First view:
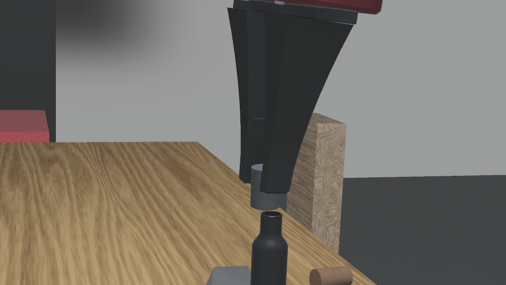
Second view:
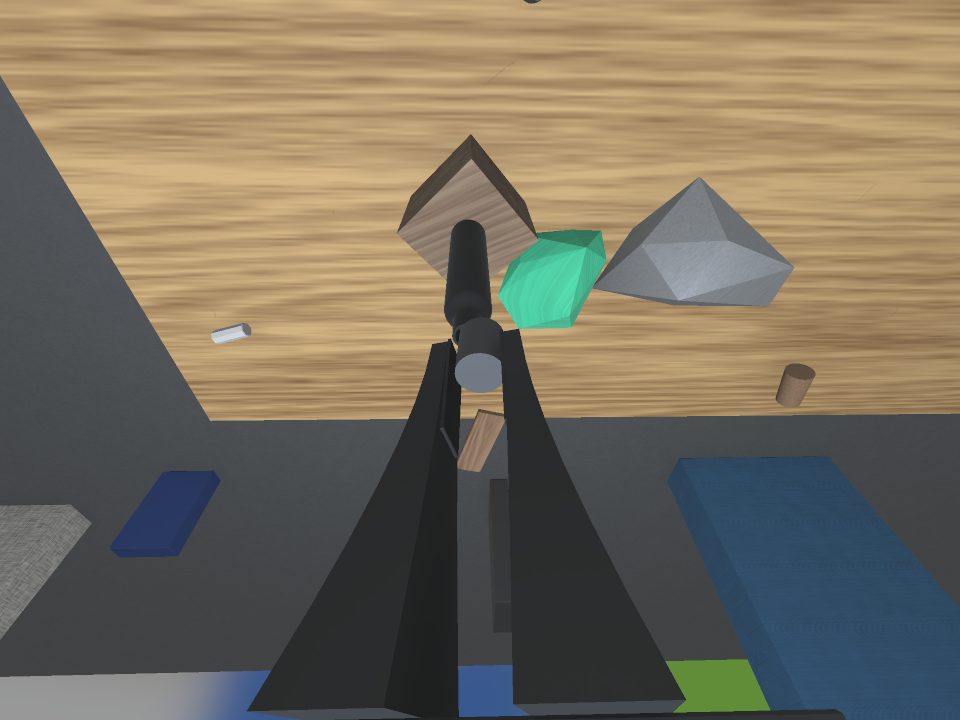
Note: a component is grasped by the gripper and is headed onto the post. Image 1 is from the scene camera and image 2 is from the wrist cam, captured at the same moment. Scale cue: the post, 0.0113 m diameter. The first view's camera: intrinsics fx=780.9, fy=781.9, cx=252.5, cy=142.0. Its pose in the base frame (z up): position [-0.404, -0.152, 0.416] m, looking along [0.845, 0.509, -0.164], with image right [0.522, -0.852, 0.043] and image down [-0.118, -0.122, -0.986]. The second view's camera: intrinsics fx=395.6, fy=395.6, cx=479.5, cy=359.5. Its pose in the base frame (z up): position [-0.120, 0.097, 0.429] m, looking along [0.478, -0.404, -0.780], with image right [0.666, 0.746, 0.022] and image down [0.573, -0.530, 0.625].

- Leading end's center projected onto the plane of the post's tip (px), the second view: [481, 331]
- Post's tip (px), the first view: [271, 213]
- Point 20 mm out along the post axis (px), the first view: [273, 175]
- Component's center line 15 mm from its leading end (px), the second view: [480, 362]
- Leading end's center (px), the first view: [265, 206]

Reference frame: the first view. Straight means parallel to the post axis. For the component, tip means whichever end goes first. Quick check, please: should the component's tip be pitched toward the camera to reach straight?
Yes

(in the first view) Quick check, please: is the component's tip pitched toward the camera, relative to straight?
No
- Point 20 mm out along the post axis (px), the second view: [467, 373]
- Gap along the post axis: 2.9 mm
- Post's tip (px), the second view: [468, 336]
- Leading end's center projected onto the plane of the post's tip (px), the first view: [264, 211]

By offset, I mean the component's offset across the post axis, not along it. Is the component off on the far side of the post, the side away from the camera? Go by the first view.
Yes

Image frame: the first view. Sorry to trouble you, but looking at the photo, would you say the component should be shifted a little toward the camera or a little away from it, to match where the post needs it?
toward
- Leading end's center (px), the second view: [481, 336]
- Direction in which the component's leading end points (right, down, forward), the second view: [0.03, -0.60, 0.80]
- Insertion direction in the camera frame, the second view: [-0.02, -0.63, 0.78]
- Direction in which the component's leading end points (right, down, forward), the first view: [-0.02, 0.97, 0.22]

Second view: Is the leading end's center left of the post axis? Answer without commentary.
No

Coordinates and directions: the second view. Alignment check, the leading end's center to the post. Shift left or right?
Left
